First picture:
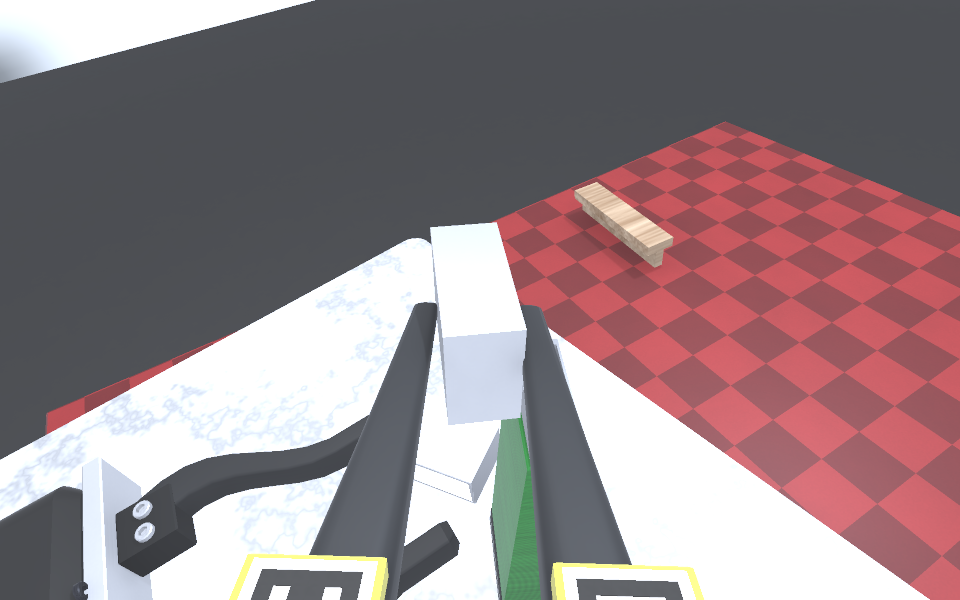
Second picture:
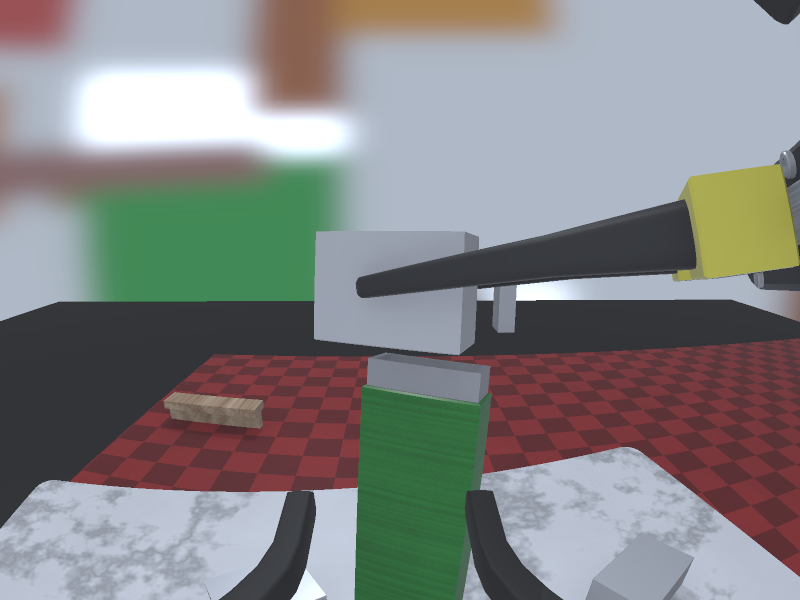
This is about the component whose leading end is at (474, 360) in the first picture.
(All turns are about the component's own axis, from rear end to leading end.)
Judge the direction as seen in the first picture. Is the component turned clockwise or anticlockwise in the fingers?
anticlockwise
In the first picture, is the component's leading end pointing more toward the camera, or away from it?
away
